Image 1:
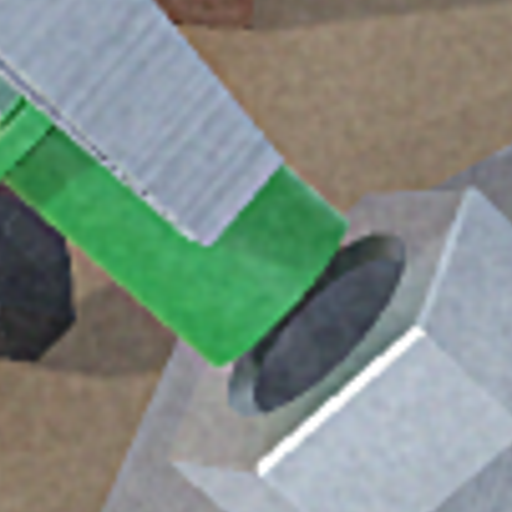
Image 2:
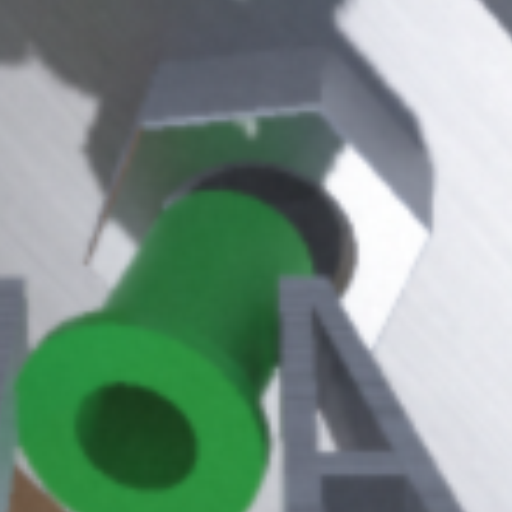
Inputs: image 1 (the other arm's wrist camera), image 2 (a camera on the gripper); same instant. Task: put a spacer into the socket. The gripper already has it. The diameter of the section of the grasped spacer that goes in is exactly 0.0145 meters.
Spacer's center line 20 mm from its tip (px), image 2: (150, 411)
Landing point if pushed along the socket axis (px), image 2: (233, 247)
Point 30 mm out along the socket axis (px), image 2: (215, 485)
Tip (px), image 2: (229, 265)
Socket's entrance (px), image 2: (255, 250)
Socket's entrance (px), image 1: (315, 323)

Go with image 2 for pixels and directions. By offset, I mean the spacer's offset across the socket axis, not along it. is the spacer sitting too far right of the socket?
no

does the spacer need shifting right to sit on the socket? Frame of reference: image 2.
yes
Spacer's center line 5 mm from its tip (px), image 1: (229, 248)
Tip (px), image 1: (280, 293)
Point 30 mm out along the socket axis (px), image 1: (18, 48)
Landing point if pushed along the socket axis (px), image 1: (306, 318)

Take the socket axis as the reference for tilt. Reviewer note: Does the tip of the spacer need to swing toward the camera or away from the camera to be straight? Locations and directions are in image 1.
The tip needs to swing 11° away from the camera.

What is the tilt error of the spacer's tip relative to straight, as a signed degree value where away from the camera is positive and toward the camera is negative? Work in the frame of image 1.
-11°
